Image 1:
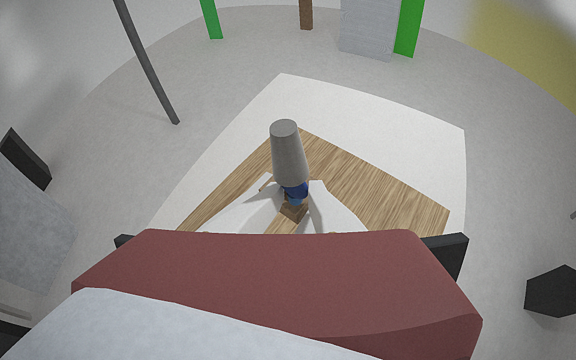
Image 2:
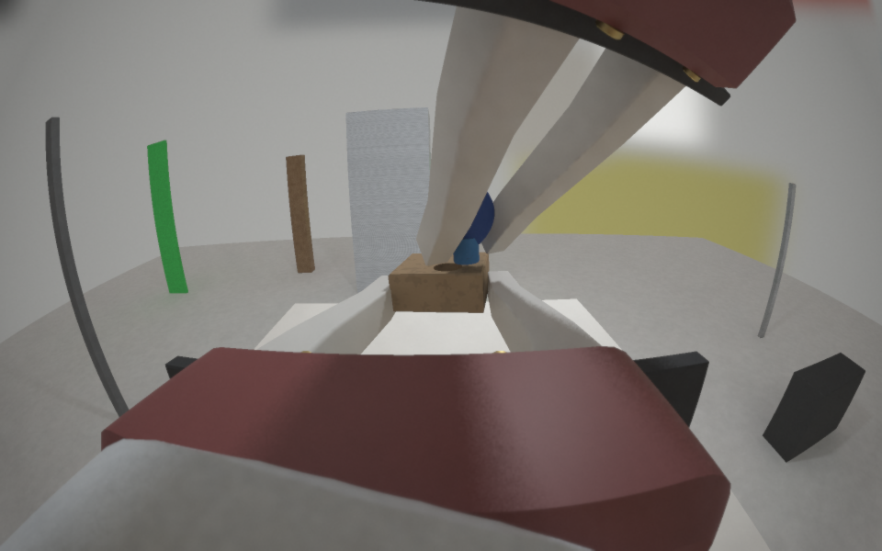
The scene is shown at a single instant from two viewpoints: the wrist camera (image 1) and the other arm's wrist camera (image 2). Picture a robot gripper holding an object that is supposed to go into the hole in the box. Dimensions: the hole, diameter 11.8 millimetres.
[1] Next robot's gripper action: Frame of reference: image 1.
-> Shift the object 0.47 cm left and 0.64 cm to the far side. Then guide it straight in.
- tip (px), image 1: [295, 199]
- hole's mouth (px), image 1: [288, 195]
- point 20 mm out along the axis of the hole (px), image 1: [284, 179]
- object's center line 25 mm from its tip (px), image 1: [292, 179]
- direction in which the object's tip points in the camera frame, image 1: [0.12, 0.59, 0.80]
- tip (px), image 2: [466, 261]
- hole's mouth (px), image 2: [447, 266]
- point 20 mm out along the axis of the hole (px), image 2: [444, 217]
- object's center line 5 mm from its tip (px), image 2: [465, 249]
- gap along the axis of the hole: 0.24 cm
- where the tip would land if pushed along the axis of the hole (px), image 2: [466, 267]
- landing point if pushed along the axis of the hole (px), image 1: [296, 201]
